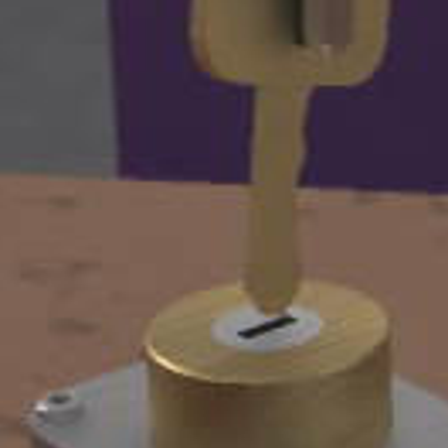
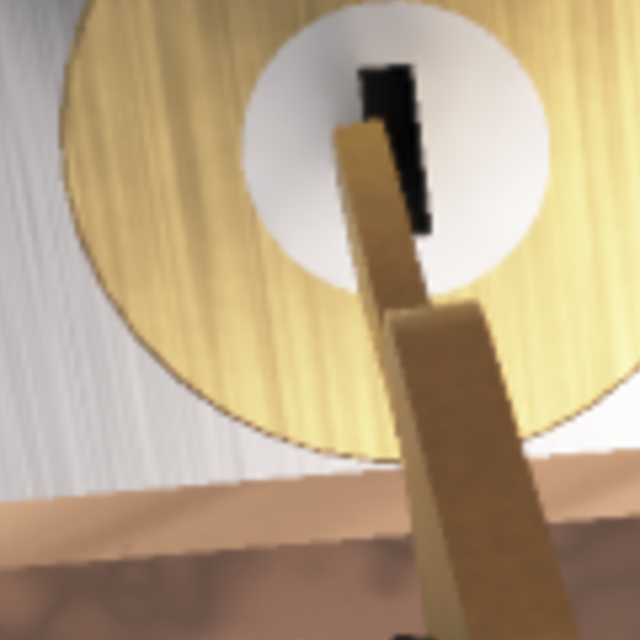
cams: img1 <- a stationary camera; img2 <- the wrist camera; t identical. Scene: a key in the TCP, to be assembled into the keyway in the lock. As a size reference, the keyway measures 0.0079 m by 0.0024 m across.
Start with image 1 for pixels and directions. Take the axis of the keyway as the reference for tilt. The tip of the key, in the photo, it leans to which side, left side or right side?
left

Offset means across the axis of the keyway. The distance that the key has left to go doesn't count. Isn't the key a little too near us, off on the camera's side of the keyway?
Yes

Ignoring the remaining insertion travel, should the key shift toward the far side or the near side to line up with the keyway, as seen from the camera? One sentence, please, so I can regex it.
It should shift toward the far side.

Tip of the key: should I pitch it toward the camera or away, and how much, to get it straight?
Away, 16.5°

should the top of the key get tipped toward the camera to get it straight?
yes
